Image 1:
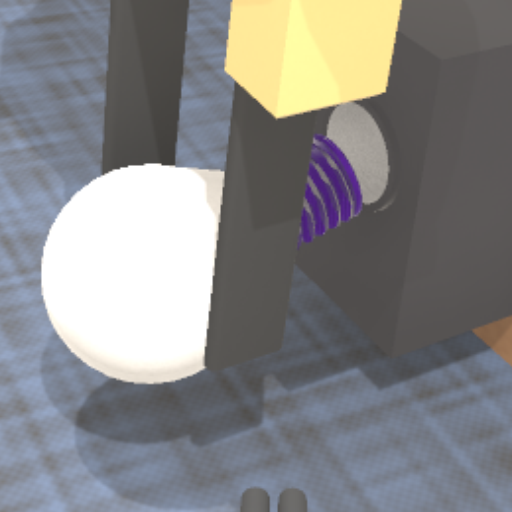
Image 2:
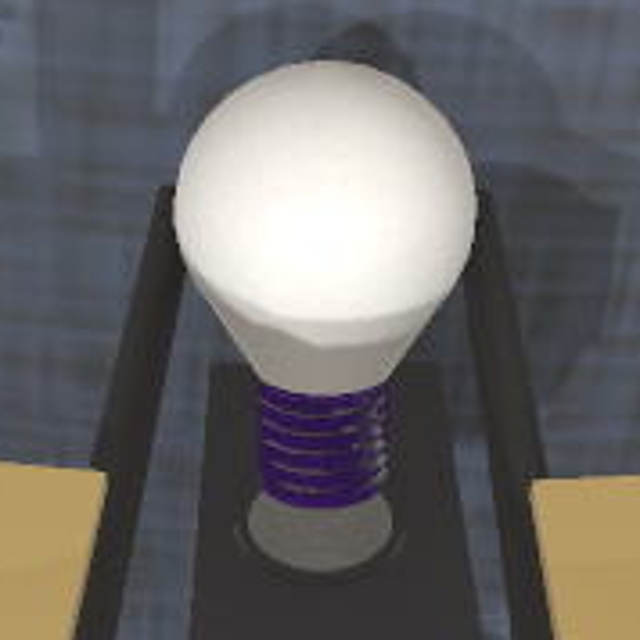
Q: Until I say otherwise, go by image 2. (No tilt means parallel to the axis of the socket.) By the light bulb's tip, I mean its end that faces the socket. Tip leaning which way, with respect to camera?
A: Toward the camera.
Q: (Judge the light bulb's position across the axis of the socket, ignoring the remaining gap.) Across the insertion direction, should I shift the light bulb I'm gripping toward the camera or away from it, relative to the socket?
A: I should shift it toward the camera.
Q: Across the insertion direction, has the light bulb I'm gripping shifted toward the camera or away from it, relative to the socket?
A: It has shifted away from the camera.
